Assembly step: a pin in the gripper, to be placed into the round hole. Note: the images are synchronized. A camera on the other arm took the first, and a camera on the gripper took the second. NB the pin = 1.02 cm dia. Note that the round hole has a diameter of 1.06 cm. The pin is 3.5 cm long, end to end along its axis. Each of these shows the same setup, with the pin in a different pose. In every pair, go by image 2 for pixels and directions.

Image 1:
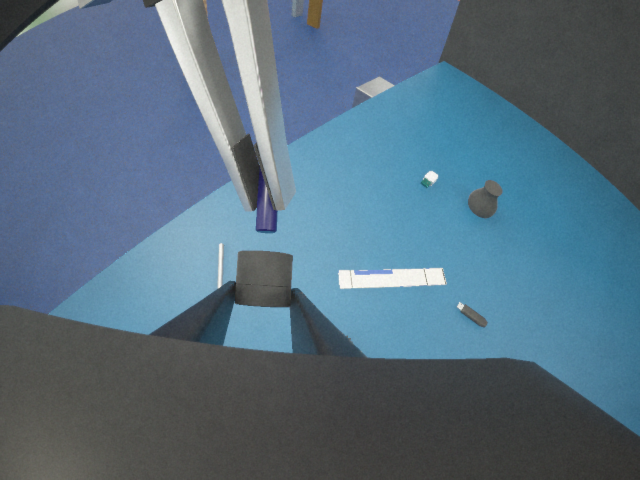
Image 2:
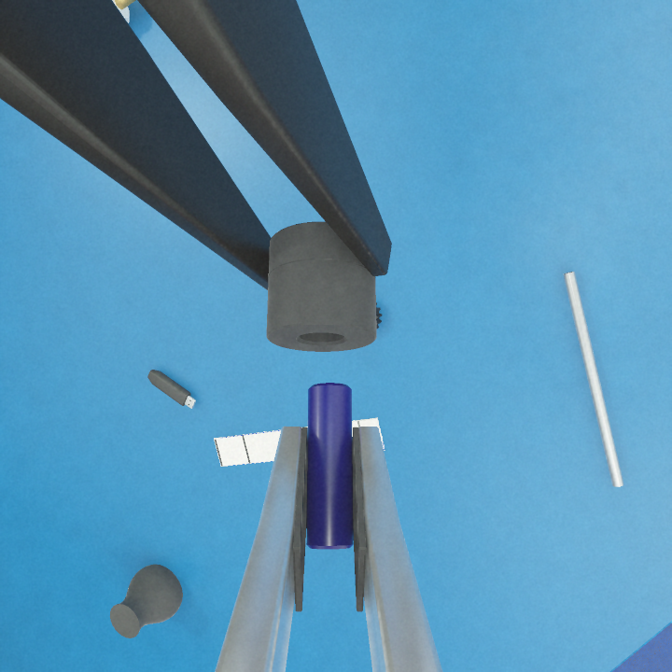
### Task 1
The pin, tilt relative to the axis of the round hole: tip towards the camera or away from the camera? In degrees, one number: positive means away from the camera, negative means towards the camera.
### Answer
1.9
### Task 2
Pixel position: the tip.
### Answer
[329, 386]
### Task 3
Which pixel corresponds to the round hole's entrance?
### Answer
[321, 339]

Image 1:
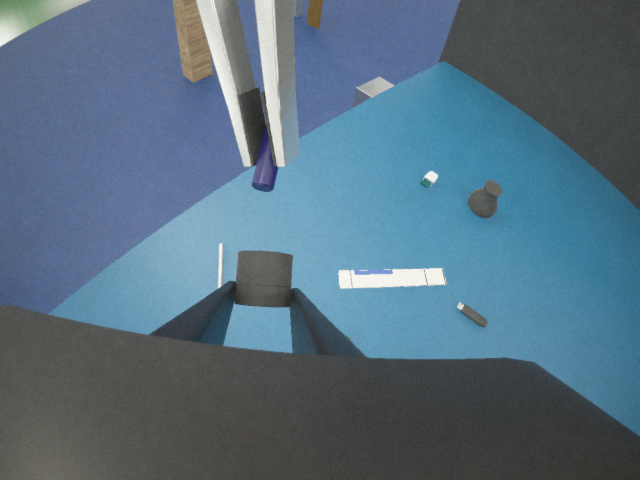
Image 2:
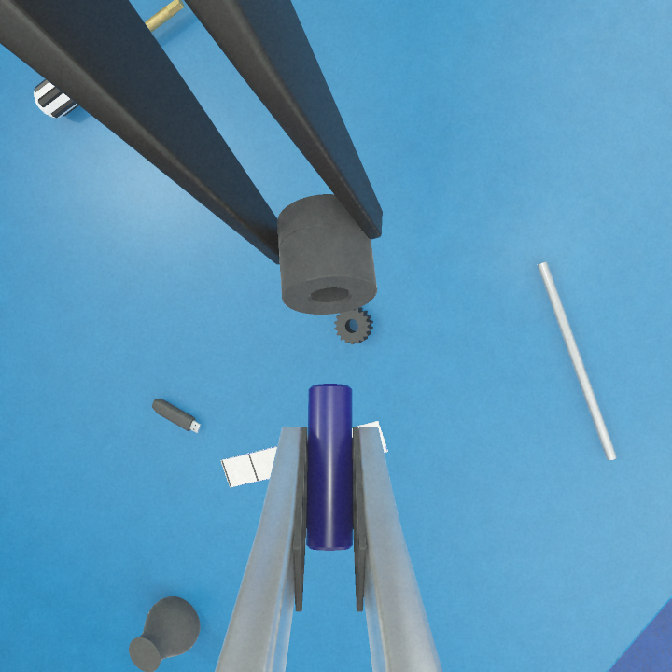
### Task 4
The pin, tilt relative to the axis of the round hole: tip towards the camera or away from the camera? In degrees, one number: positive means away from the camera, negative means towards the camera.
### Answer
-4.9
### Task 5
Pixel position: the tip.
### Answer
[330, 386]
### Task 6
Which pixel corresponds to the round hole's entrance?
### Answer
[330, 297]

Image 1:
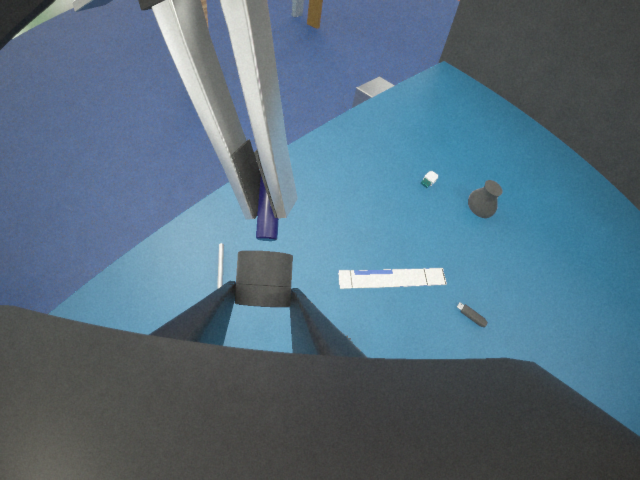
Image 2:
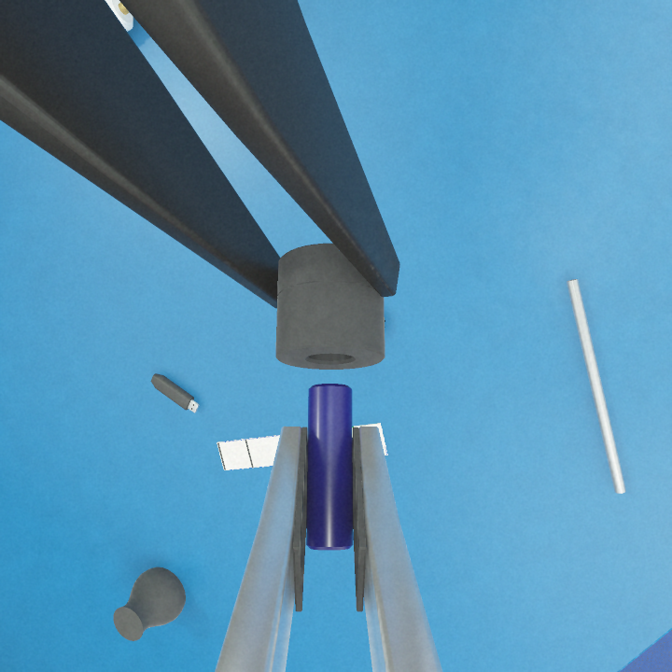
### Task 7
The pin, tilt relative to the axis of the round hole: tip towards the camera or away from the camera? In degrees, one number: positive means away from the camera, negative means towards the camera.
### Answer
0.0
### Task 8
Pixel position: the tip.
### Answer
[330, 386]
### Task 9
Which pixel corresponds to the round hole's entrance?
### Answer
[330, 359]

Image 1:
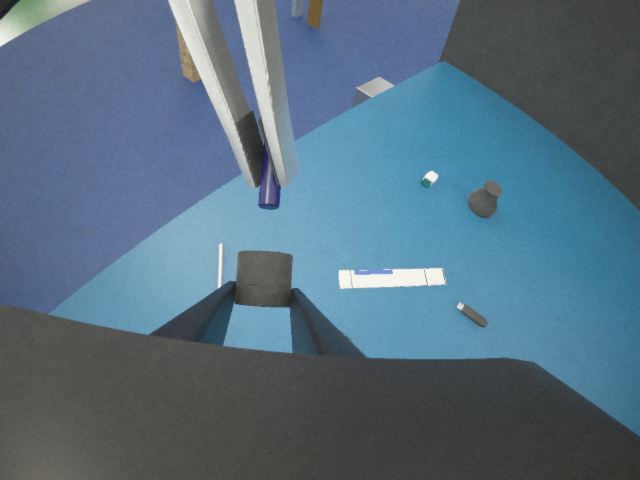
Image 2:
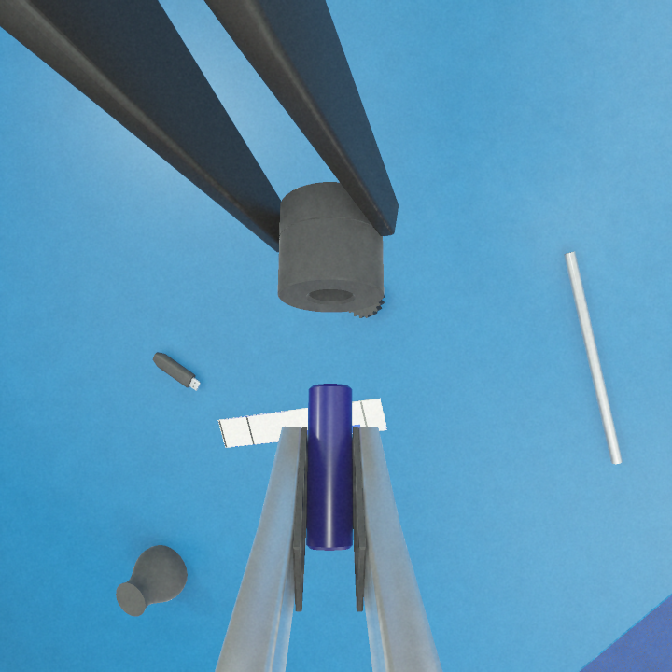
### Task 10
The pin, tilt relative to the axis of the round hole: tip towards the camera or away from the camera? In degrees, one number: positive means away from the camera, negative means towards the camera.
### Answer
0.0
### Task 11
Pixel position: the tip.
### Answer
[330, 386]
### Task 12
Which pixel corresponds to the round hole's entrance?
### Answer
[330, 297]

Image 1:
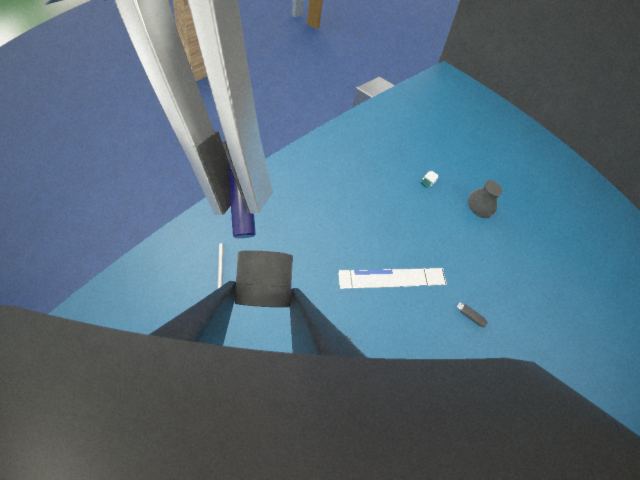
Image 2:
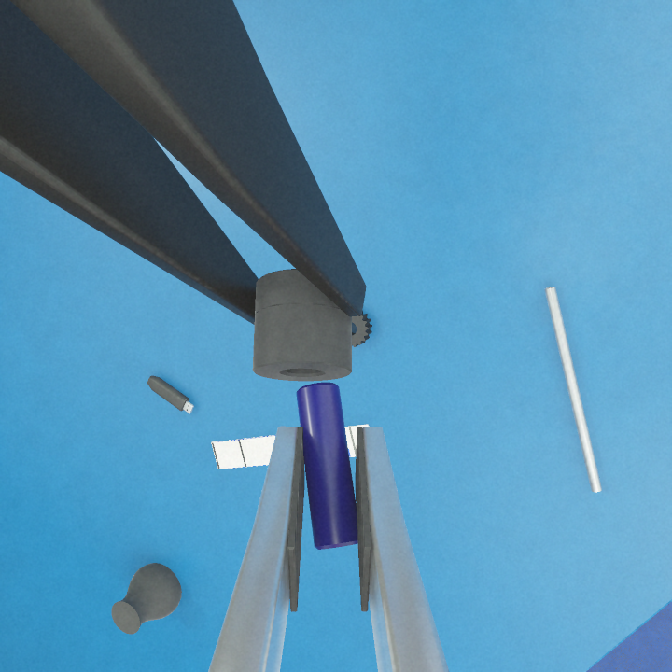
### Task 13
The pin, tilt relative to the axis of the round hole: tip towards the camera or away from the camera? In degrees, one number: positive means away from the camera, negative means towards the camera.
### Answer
4.5
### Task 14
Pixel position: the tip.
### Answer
[317, 387]
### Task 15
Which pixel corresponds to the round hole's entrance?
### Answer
[302, 372]

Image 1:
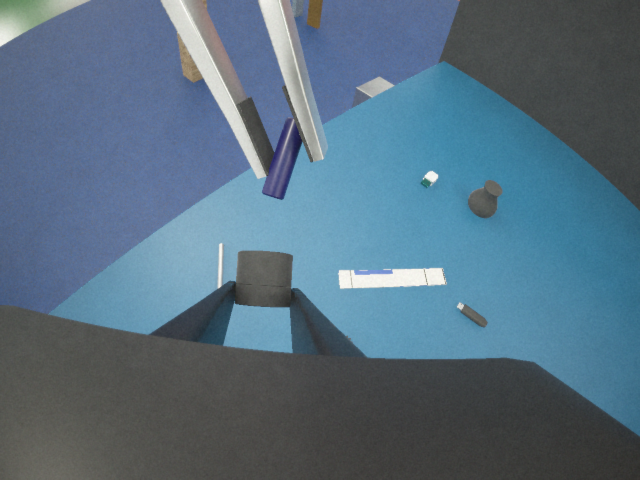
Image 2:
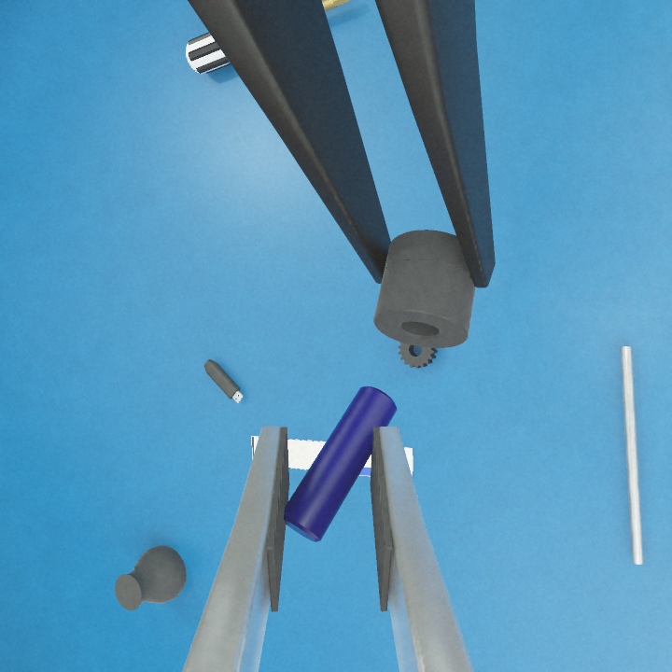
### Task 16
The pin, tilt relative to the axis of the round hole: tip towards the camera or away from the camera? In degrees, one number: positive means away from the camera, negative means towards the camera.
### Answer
8.9
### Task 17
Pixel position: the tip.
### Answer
[379, 397]
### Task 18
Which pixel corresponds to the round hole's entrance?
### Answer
[419, 330]
